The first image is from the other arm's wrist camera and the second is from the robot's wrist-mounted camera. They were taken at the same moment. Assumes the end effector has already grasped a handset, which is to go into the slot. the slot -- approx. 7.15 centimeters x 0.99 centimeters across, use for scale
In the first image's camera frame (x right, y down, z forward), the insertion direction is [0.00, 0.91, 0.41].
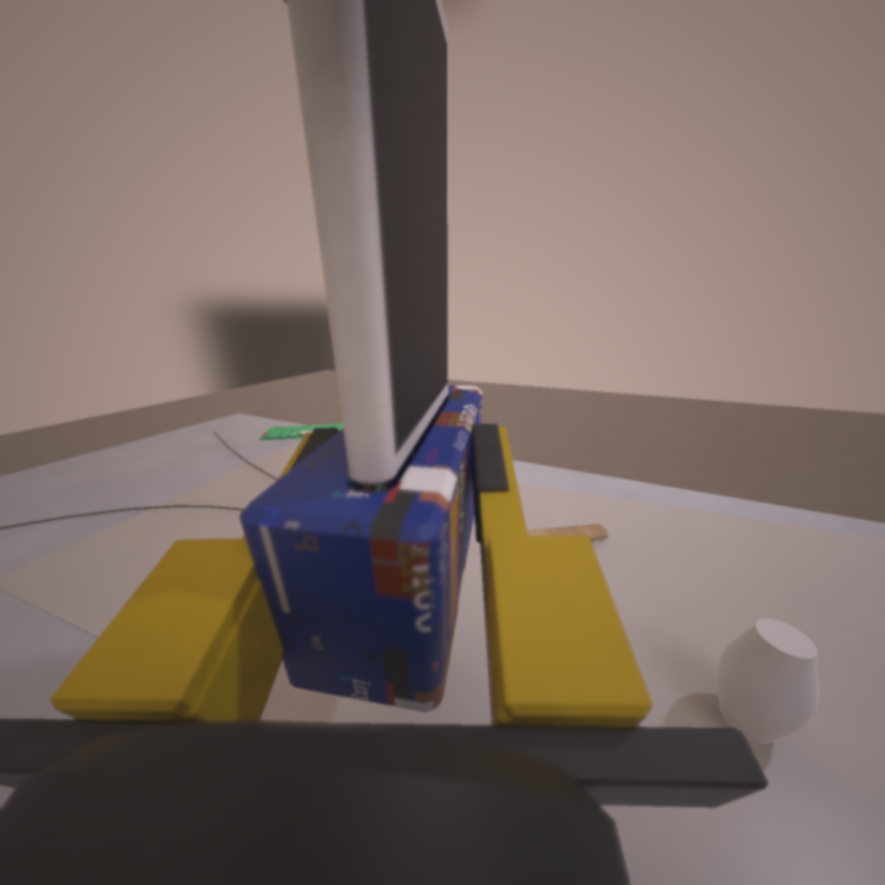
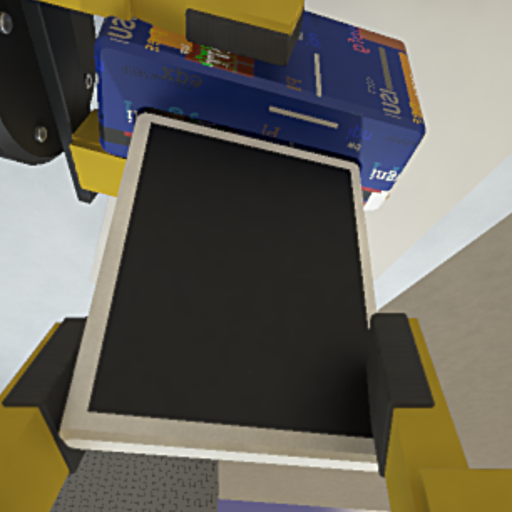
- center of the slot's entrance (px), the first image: (414, 426)
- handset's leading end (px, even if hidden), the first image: (413, 425)
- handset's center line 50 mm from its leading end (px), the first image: (404, 218)
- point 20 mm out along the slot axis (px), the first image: (410, 354)
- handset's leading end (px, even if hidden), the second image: (252, 148)
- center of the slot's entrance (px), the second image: (252, 148)
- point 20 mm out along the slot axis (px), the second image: (250, 193)
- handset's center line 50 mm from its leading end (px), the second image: (247, 275)
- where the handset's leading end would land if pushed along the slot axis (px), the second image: (252, 148)
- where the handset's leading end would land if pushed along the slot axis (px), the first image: (413, 426)
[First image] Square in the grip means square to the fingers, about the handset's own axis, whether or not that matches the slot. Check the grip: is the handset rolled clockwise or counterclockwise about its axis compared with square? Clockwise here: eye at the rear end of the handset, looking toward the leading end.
clockwise
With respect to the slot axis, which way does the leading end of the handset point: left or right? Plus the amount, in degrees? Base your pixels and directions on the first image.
0°
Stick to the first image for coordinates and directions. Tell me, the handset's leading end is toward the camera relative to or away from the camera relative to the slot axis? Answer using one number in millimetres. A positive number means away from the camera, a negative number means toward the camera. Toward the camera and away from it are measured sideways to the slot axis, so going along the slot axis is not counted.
0.0
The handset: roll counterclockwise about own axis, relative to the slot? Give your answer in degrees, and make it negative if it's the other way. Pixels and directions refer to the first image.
0
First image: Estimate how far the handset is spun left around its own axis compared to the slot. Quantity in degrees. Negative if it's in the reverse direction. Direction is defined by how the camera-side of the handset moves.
0
